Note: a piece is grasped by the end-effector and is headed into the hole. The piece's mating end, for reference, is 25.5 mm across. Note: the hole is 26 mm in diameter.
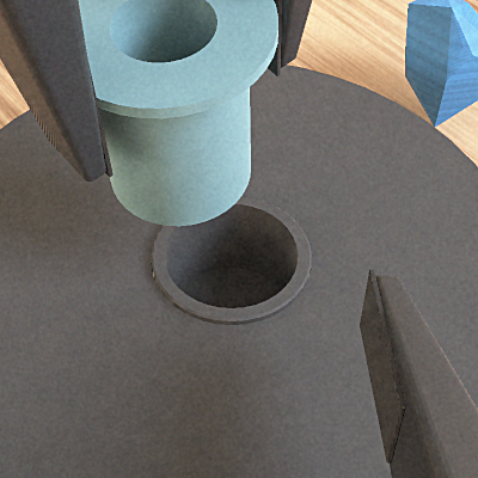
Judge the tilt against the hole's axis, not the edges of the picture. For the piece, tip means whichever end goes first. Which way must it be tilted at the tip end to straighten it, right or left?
left
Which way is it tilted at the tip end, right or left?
right
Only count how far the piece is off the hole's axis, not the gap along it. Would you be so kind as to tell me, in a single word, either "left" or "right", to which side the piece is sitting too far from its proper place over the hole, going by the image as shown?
left
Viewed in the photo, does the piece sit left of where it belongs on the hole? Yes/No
Yes
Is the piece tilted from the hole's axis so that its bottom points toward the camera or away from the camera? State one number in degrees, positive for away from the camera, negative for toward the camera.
3
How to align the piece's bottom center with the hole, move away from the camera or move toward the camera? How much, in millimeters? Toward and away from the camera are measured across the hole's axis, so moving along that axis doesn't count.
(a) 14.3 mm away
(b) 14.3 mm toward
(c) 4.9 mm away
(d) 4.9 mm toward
d
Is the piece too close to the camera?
No.
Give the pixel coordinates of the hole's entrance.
[231, 253]
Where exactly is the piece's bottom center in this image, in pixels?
[180, 169]
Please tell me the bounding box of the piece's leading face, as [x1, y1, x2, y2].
[110, 118, 250, 225]
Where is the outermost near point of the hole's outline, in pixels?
[233, 308]
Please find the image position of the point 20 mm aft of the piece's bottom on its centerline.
[170, 89]
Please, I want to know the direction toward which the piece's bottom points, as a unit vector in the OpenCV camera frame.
[0.07, 0.54, 0.84]
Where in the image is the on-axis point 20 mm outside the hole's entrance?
[231, 183]
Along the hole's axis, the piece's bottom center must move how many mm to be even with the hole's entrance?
18.6 mm
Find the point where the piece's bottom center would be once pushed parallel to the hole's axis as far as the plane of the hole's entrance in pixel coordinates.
[184, 235]
